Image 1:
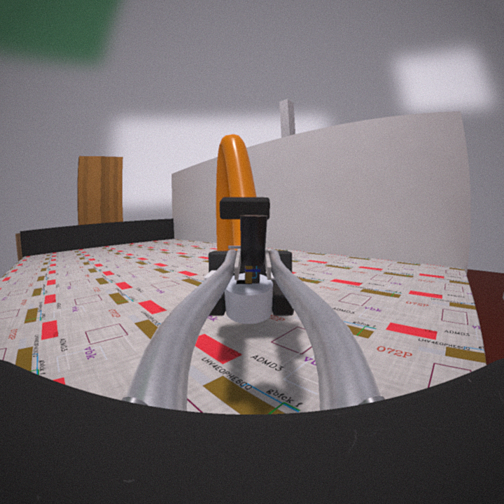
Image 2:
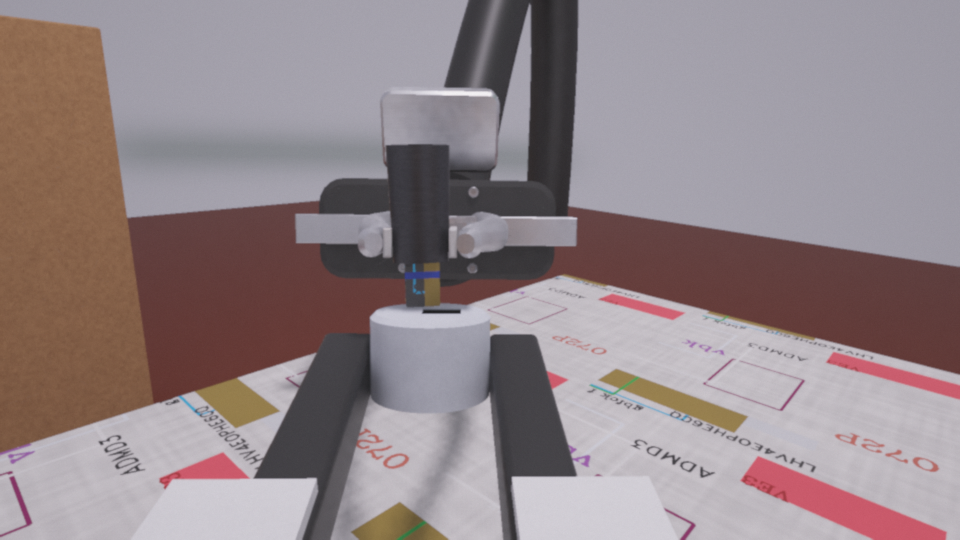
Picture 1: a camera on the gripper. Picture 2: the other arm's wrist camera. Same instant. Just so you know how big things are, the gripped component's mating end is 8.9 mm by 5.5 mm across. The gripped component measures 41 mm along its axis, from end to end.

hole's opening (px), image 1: [244, 281]
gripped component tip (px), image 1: [252, 281]
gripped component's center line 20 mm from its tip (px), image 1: [252, 251]
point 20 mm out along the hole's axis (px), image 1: [243, 252]
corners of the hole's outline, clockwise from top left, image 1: [236, 279], [252, 279], [252, 284], [235, 284]
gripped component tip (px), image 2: [422, 304]
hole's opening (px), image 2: [441, 311]
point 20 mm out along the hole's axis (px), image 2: [442, 235]
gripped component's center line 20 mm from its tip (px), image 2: [420, 229]
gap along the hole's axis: 1.4 mm
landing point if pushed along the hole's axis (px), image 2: [422, 309]
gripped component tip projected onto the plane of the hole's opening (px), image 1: [252, 283]
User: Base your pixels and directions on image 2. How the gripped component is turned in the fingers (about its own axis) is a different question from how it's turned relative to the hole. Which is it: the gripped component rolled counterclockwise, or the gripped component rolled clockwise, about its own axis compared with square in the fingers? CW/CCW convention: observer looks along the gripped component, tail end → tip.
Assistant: counterclockwise
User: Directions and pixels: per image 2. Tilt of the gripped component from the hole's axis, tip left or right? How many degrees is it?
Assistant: 2° right
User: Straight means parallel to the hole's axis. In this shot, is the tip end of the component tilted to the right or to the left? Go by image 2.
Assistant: It's tilted to the right.
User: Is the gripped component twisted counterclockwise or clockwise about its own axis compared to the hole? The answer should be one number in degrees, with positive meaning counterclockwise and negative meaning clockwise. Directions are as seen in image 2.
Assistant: 7
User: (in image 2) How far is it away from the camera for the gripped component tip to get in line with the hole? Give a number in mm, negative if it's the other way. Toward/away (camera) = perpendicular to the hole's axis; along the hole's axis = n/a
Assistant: -3.2
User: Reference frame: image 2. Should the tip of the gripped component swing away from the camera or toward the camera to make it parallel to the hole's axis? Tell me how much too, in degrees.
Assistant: 4° toward
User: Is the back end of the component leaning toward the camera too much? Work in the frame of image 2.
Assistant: Yes
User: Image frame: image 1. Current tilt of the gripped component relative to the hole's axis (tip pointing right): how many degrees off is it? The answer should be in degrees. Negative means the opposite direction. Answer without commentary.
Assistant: -2
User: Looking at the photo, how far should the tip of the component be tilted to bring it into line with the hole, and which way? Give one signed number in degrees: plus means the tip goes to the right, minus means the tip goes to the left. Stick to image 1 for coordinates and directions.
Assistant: 2°
